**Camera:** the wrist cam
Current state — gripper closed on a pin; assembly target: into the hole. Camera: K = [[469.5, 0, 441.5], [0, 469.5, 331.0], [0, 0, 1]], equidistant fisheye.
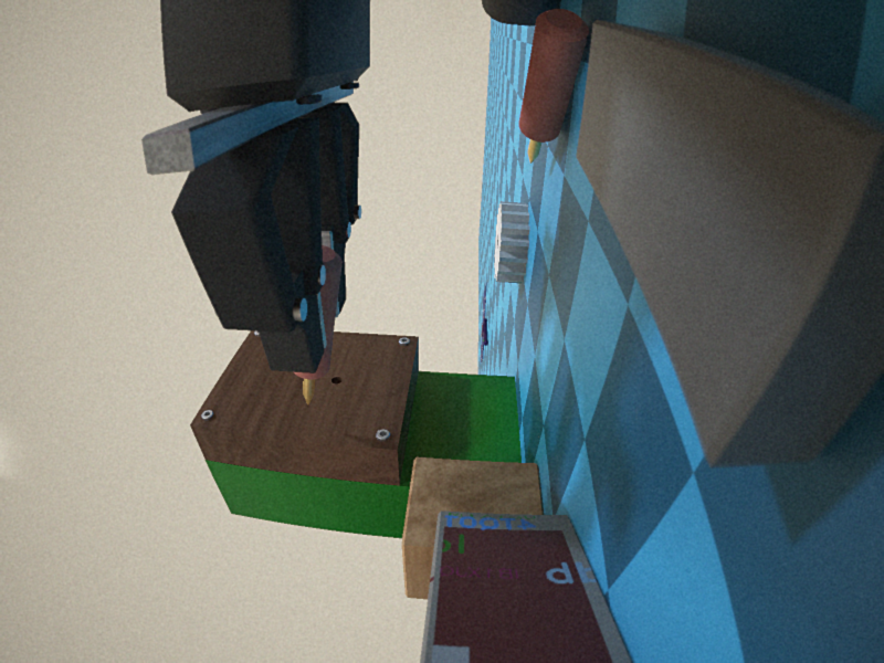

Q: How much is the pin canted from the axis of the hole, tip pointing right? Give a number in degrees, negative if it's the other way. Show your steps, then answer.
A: Tip at [308, 404]
10 mm back along its center line: [309, 384]
If it were straight, that would be at [303, 381]
The difference has a component of 5.2 px right
At about 3.1 px/mm, that's 5.2 / 3.1 = 1.7 mm
Its tail end leans asin(1.7 / 10) = 10° that way, so its tip points left
=> -10
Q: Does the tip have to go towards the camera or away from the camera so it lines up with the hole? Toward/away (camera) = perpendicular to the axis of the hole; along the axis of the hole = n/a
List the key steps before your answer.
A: Tip at [308, 404], hole at [336, 380]
Gap along the axis ≈ 10.3 mm
Pushed straight in, it lands at [312, 426]
Its miss has a component of 41.1 px towards the camera
Scale that way ≈ 1.81 px/mm
Offset = 41.1 / 1.81 = 22.7 mm
=> Away
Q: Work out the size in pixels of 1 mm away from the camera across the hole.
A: 1.6
